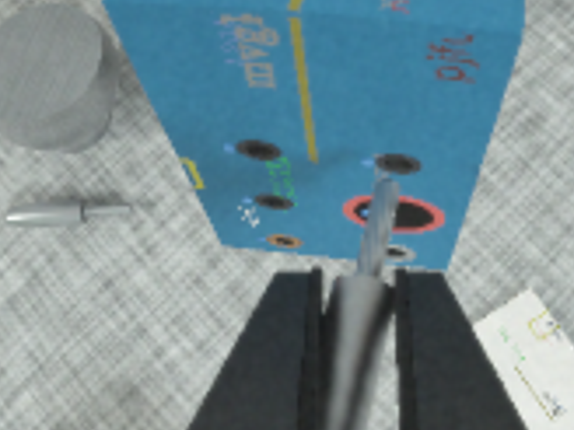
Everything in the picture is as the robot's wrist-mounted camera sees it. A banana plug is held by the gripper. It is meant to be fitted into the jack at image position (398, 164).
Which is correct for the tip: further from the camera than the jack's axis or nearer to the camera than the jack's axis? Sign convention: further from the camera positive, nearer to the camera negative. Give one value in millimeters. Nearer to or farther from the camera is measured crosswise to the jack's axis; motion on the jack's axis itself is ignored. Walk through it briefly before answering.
Tip at (388, 182), jack at (398, 164)
Gap along the axis ≈ 7.8 mm
Pushed straight in, it lands at (393, 137)
Its miss has a component of 25.9 px nearer to the camera
Scale that way ≈ 2.63 px/mm
Offset = 25.9 / 2.63 = 9.8 mm
So: -9.8
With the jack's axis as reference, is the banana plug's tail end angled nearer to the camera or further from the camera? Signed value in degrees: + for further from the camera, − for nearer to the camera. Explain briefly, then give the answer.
If it were straight, the banana plug would be seen about 67° from end-on
It's seen about 60° from end-on
Its tail end leans 67 - 60 = 7° nearer to the camera, so its tip points further from the camera
So: -7
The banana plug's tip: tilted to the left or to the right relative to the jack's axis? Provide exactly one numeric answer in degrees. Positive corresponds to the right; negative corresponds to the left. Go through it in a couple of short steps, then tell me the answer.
Tip at (388, 182)
30 mm back along its center line: (346, 366)
If it were straight, that would be at (366, 375)
The difference has a component of 20.0 px to the left
At about 7.1 px/mm, that's 20.0 / 7.1 = 2.8 mm
Its tail end leans asin(2.8 / 30) = 5° that way, so its tip points to the right
So: 5
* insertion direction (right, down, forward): [0.11, -0.96, 0.27]
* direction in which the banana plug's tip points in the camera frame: [0.21, -0.90, 0.38]
